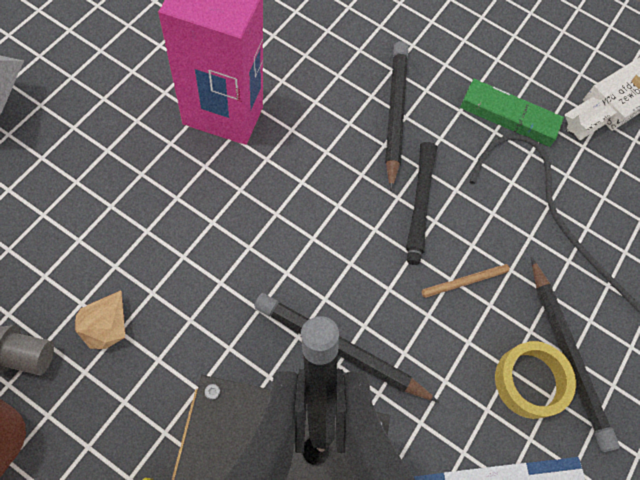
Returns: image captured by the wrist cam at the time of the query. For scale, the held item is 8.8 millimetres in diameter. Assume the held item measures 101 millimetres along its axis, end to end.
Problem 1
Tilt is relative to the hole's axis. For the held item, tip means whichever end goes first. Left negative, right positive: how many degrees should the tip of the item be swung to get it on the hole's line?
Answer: -11°
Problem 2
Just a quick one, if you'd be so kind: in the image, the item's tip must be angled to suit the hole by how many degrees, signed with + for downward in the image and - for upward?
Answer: -12°
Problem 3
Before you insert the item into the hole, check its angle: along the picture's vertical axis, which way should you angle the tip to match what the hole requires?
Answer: Up
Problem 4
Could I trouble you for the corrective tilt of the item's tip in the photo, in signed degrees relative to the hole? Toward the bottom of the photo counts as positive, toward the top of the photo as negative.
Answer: -12°
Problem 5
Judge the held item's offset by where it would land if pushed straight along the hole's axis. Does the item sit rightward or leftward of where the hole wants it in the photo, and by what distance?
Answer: Rightward, 2.1 mm
